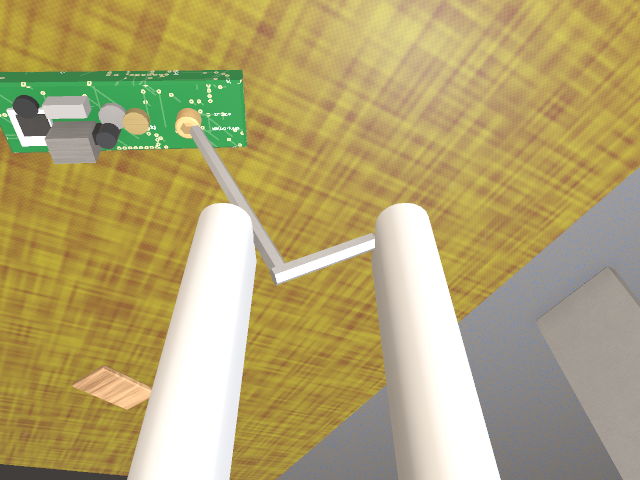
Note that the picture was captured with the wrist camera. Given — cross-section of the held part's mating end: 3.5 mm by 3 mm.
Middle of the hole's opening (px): (187, 128)
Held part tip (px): (195, 130)
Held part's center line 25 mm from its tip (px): (226, 181)
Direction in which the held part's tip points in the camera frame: [-0.45, -0.61, 0.65]
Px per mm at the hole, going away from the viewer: 3.2
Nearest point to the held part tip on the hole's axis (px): (186, 133)
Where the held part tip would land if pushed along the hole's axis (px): (196, 125)
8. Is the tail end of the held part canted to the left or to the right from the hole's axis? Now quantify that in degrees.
19° right
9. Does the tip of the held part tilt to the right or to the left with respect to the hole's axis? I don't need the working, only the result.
Left
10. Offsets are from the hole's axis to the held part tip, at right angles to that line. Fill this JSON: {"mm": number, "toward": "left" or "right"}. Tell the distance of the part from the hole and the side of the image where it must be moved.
{"mm": 2, "toward": "left"}
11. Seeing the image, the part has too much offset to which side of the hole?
The right
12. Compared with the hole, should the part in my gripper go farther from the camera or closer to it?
It should go farther from the camera.
